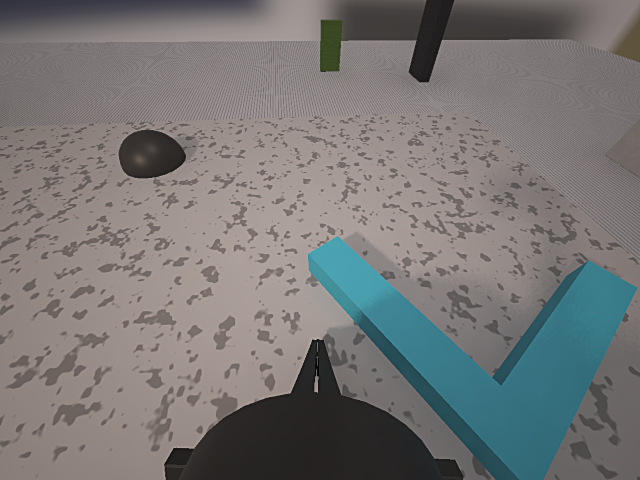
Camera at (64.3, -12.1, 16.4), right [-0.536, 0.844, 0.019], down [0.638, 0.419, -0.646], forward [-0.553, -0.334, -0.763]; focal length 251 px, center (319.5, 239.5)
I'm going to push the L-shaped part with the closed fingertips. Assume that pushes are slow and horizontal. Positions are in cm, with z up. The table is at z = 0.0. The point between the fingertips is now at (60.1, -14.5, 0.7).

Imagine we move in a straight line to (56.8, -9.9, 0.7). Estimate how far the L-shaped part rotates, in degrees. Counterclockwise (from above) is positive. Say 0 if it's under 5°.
0

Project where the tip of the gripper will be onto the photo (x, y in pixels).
(410, 342)

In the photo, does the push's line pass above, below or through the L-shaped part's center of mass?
Through it

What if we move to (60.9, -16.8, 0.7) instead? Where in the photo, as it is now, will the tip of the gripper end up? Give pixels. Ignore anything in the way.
(280, 337)
